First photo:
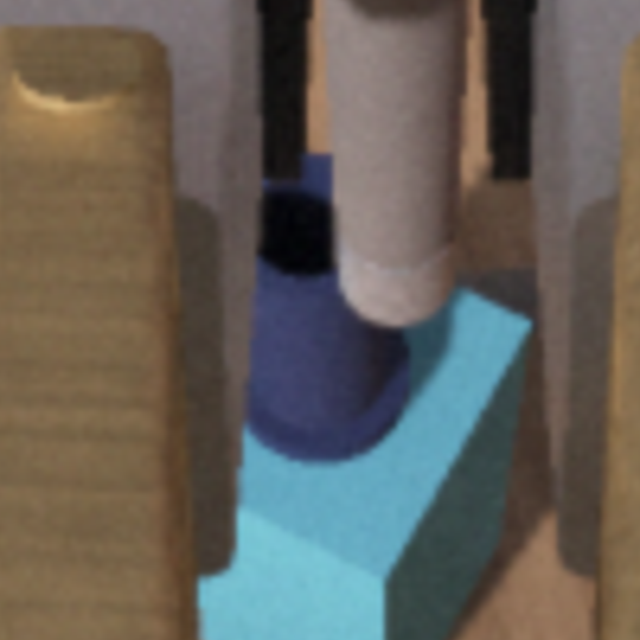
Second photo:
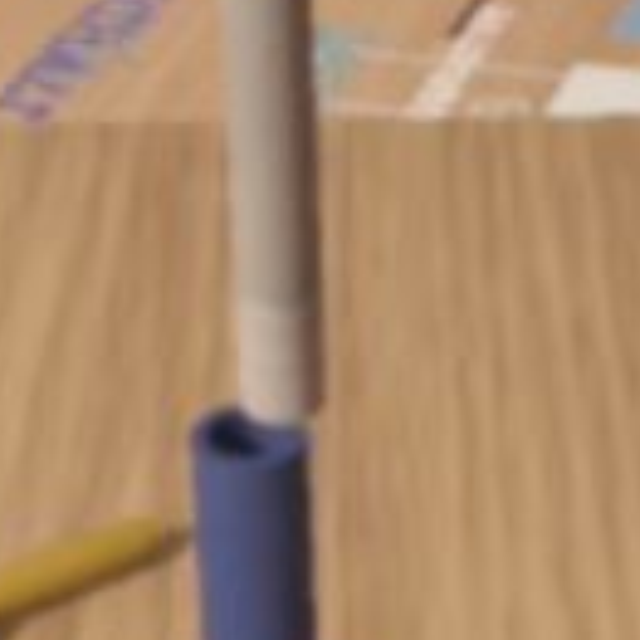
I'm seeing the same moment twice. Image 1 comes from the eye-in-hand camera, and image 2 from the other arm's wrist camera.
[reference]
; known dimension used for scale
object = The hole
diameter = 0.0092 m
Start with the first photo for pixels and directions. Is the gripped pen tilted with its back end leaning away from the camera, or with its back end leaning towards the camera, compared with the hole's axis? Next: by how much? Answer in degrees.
0°
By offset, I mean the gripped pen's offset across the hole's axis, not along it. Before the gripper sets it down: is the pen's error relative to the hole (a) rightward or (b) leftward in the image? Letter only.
a
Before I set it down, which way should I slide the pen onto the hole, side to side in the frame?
Left
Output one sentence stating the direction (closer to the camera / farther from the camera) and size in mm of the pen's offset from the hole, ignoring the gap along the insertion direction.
The pen is 7.6 mm closer to the camera.
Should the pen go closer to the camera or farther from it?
Farther
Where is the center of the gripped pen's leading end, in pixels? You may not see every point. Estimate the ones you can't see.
(396, 276)
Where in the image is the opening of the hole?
(306, 224)
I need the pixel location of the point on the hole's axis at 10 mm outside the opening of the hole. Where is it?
(302, 179)
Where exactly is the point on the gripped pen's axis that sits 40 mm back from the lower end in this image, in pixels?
(396, 68)
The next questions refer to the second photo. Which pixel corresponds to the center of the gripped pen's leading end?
(285, 408)
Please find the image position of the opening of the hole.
(248, 433)
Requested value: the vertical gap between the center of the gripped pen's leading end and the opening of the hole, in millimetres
8.6 mm
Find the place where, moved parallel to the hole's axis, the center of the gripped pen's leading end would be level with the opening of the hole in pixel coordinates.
(288, 481)
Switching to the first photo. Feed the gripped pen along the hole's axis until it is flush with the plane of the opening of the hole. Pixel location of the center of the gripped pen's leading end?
(396, 311)
